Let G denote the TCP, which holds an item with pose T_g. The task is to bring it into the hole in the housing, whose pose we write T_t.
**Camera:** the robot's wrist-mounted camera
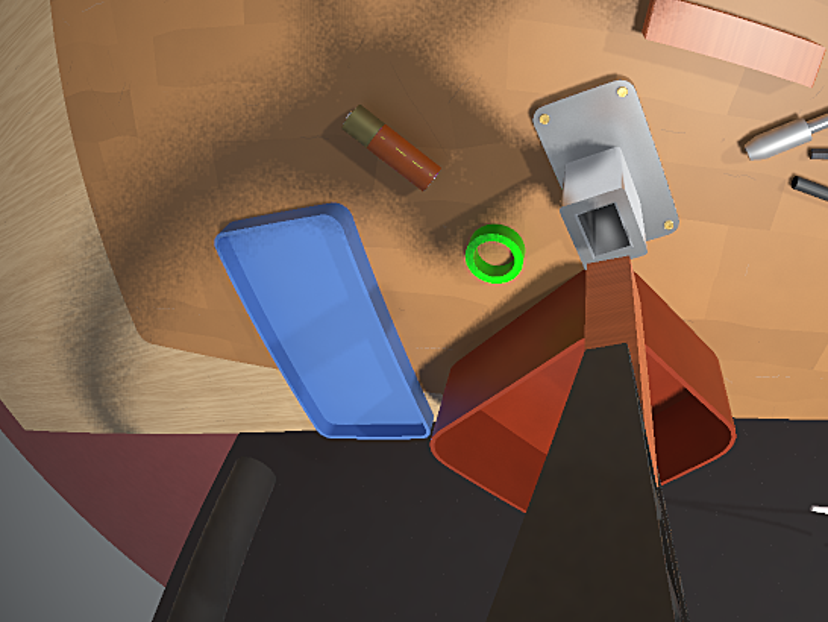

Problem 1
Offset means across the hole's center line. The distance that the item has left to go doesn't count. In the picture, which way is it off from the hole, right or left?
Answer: right
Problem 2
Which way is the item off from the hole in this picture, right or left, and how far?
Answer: Right, 2.8 mm
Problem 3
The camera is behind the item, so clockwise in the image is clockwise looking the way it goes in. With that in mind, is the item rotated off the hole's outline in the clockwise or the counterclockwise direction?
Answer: It's rotated off in the clockwise direction.
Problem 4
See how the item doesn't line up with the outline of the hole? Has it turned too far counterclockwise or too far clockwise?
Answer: clockwise
